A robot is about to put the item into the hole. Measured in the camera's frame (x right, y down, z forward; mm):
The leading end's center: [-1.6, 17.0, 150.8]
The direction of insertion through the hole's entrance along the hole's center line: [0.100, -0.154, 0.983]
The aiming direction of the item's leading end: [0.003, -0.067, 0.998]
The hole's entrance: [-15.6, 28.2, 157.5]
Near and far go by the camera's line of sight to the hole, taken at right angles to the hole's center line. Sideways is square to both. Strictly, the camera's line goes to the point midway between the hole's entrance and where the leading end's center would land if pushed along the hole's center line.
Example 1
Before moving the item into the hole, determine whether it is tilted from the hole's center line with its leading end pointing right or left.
Left
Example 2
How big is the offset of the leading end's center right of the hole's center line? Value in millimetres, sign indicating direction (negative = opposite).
7.3
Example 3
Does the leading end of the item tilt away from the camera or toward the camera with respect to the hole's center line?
Away
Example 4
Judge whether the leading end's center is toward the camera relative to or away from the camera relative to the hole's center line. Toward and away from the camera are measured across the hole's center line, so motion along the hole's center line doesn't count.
Toward
